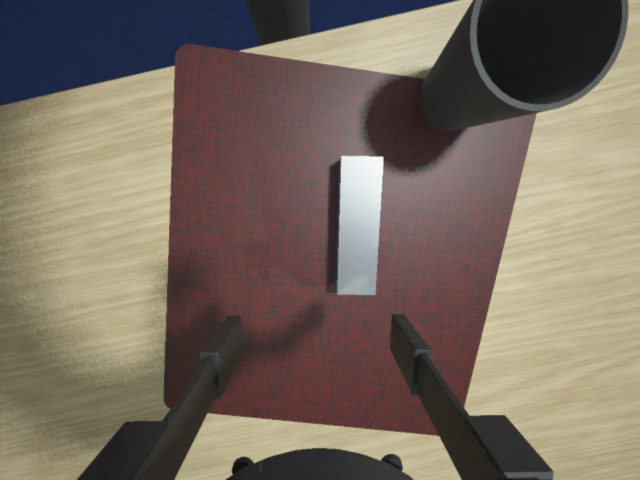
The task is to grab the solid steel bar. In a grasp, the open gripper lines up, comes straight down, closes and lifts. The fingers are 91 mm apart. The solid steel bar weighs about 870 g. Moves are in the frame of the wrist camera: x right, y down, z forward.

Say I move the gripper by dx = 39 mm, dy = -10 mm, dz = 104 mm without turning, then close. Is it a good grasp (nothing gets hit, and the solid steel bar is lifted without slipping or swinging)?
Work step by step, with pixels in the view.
Open fingertips: [311, 287] and [401, 286]
Their height above the table: 9 mm
Way in: clear.
The fingers overlap it by 15 mm from their tips.
Width at the pads: 36 mm
Once gripped, the pads press on it head-on.
Weight: about 870 g
Center of mass: [357, 227], 60 mm horizontally from the middle of where it's gripped
That's more twist than the pads can resist.
Answer: No
